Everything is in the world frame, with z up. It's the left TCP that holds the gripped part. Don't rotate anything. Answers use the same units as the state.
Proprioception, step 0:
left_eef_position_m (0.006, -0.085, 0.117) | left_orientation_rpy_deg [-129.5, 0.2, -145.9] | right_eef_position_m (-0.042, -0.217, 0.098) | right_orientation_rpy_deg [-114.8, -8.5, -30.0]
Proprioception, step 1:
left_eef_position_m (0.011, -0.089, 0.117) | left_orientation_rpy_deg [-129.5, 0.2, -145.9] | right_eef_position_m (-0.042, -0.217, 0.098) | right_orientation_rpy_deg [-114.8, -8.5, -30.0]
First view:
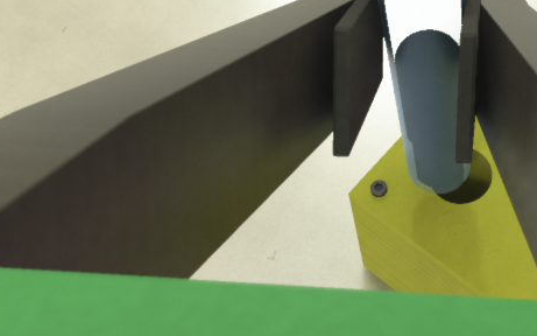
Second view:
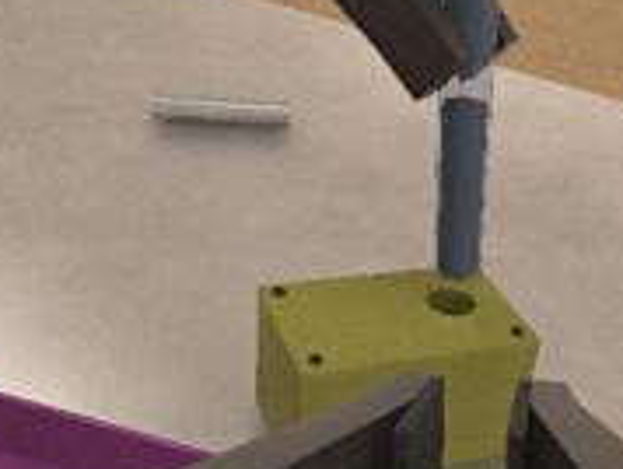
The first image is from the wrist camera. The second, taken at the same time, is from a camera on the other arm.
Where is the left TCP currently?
(0.011, -0.089, 0.117)
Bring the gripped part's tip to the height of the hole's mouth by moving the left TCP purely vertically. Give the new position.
(0.011, -0.089, 0.109)
